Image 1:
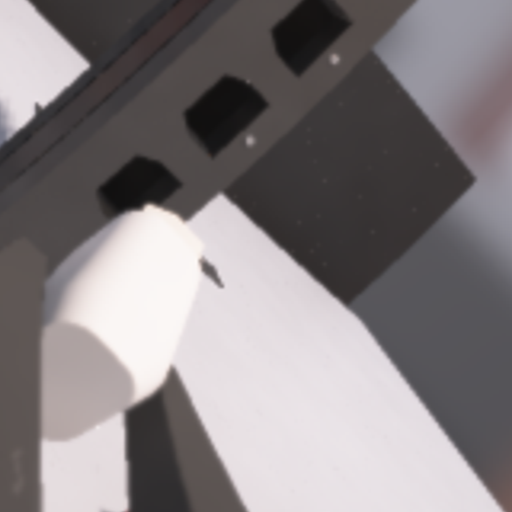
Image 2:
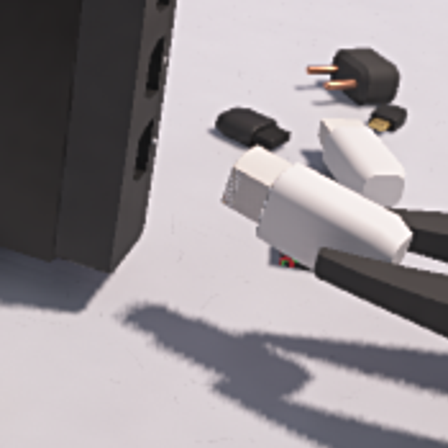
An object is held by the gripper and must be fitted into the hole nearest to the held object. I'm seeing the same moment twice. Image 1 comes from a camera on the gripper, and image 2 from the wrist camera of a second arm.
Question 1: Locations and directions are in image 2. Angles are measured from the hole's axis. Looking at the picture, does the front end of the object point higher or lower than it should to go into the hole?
higher
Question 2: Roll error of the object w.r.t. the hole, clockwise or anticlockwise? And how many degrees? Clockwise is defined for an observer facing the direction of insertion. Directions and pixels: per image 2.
0 deg
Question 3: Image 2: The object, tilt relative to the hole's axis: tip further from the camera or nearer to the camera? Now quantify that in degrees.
11 deg further
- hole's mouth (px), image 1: (135, 191)
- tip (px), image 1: (146, 247)
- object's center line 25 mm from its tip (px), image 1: (115, 298)
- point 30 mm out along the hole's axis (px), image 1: (146, 248)
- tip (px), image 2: (237, 177)
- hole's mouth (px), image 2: (143, 152)
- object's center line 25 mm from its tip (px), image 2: (309, 217)
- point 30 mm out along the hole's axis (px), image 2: (238, 177)
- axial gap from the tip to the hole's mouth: 29.7 mm
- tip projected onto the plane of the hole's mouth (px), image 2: (143, 153)
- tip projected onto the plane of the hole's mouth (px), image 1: (134, 191)
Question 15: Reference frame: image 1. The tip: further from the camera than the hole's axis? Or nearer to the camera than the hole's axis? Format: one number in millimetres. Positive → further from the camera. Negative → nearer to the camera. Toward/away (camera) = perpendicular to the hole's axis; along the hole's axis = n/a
0.0
